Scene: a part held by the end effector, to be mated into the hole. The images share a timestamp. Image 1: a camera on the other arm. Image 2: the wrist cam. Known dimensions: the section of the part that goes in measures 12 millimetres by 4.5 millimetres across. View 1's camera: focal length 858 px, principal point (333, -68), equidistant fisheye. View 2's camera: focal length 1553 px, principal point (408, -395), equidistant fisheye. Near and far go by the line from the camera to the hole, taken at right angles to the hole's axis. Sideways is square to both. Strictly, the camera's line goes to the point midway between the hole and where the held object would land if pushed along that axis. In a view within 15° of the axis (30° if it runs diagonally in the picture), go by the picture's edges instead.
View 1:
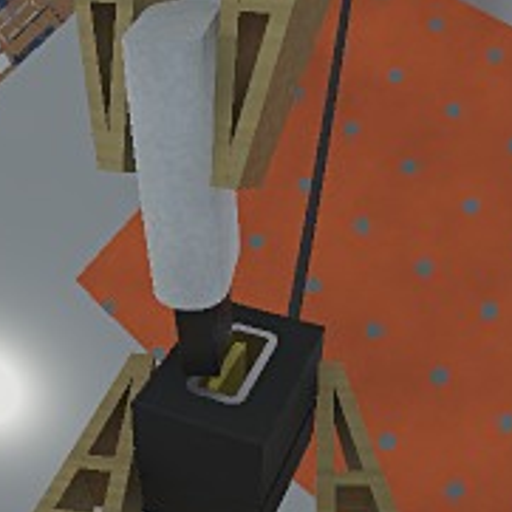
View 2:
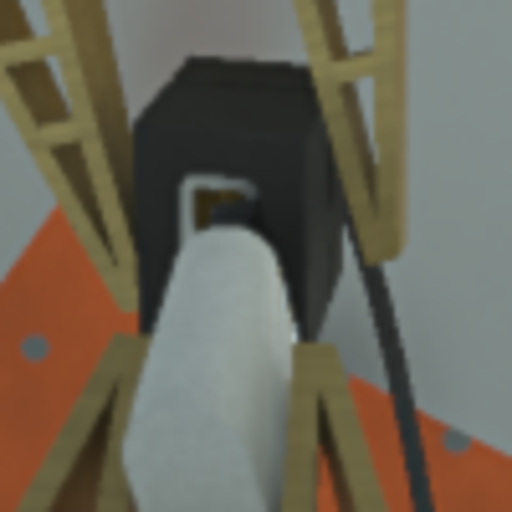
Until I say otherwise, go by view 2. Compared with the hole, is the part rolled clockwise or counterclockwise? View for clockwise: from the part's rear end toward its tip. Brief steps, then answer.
Across its tip, its midline runs from (227, 260) to (274, 252)
Matched to the hole, that would run from (227, 255) to (275, 257)
So it's rolled about 14° counterclockwise
=> counterclockwise

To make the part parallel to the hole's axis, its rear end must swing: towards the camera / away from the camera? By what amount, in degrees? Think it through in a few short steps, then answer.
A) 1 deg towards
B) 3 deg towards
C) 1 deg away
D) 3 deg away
Tip at (251, 256)
30 mm back along its center line: (220, 414)
If it were straight, that would be at (171, 411)
The difference has a component of 17.7 px towards the camera
At about 10.58 px/mm, that's 17.7 / 10.58 = 1.7 mm
Its rear end leans asin(1.7 / 30) = 3° that way, so its tip points away from the camera
=> D

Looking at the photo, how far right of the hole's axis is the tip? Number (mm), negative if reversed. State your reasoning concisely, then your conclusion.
Tip at (251, 256), hole at (220, 249)
Gap along the axis ≈ 1.3 mm
Pushed straight in, it lands at (253, 250)
Its miss has a component of 30.7 px right
Scale that way ≈ 10.61 px/mm
Offset = 30.7 / 10.61 = 2.9 mm
=> 2.9

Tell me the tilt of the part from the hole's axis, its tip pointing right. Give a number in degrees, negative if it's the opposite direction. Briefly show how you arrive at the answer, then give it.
Tip at (251, 256)
30 mm back along its center line: (220, 414)
If it were straight, that would be at (171, 411)
The difference has a component of 44.3 px right
At about 13.23 px/mm, that's 44.3 / 13.23 = 3.3 mm
Its rear end leans asin(3.3 / 30) = 6° that way, so its tip points left
=> -6

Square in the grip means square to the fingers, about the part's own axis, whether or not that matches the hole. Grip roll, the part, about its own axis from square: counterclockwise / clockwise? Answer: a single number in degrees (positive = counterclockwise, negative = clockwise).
14

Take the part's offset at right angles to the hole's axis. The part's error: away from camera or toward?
Toward the camera.

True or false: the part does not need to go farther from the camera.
False

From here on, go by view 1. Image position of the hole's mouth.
(233, 362)

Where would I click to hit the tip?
(209, 347)

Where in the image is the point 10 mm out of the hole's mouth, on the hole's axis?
(236, 302)

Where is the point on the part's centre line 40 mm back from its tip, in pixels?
(175, 54)

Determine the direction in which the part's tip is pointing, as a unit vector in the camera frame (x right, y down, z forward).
[0.04, 0.98, 0.20]

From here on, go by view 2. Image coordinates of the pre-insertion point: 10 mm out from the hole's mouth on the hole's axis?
(195, 293)

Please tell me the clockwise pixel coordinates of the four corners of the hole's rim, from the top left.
(192, 186), (246, 191), (247, 309), (194, 304)

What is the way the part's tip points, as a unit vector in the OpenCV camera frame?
[-0.02, -0.01, 1.00]

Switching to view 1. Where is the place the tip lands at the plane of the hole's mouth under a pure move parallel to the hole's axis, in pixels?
(209, 355)
